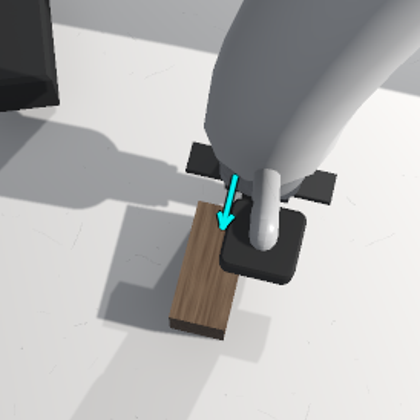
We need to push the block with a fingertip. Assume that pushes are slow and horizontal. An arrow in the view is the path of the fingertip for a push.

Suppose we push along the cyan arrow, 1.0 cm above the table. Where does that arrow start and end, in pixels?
From (235, 176) to (222, 227)

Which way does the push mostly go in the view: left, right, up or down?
down

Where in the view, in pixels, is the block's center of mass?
(210, 271)

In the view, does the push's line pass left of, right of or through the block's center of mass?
Through it

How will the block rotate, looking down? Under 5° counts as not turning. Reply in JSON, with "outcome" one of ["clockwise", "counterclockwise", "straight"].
{"outcome": "straight"}
